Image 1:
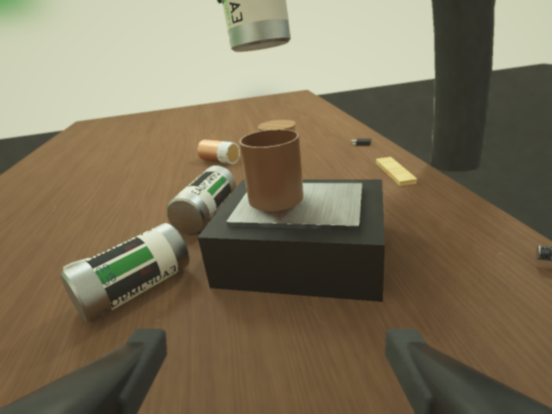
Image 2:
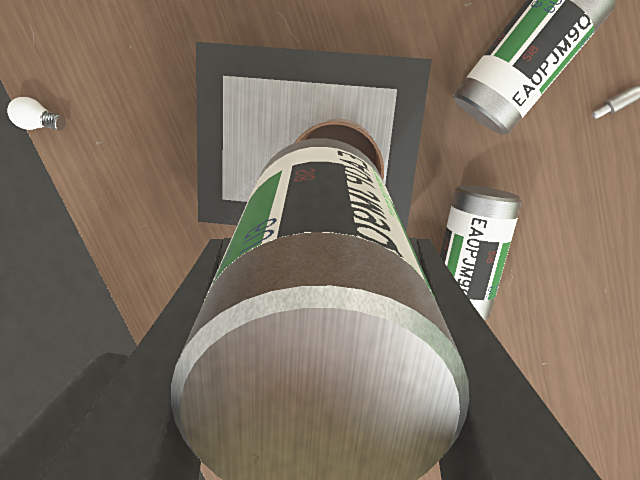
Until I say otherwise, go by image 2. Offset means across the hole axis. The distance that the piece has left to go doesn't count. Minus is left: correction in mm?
1.9 mm

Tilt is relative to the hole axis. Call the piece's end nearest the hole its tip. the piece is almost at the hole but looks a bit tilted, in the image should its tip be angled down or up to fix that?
its tip should be angled down.

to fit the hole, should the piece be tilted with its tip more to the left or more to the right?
right
